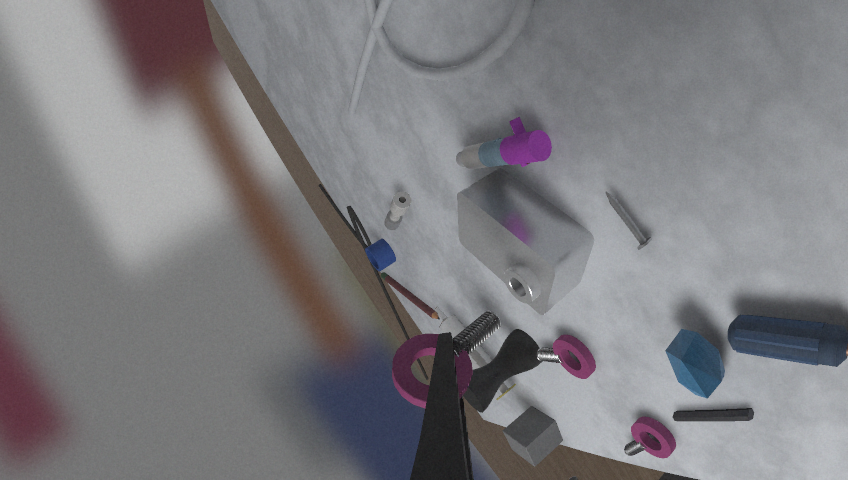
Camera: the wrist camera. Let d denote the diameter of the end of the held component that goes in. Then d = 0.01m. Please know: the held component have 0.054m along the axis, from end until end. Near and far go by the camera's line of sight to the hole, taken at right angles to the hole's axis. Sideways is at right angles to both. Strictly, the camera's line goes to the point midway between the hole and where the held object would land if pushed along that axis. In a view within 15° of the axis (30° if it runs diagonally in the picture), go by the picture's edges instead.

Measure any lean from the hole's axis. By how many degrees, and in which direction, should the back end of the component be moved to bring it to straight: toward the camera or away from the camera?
13°, away from the camera
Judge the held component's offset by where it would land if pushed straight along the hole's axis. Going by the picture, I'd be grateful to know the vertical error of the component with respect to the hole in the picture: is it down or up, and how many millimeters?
Down, 5 mm
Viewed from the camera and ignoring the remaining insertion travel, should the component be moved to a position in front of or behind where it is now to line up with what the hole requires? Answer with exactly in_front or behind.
behind
